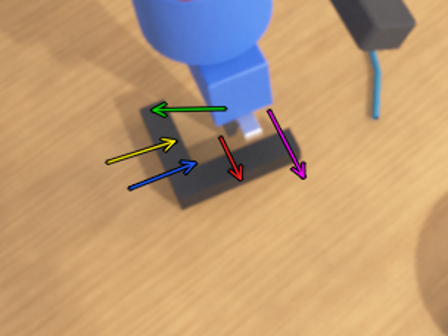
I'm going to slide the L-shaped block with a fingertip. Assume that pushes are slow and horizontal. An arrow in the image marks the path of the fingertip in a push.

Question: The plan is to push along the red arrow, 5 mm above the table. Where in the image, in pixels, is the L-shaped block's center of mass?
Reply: (208, 158)

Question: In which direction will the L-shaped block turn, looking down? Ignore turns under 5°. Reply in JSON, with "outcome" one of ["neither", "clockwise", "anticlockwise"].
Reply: {"outcome": "clockwise"}
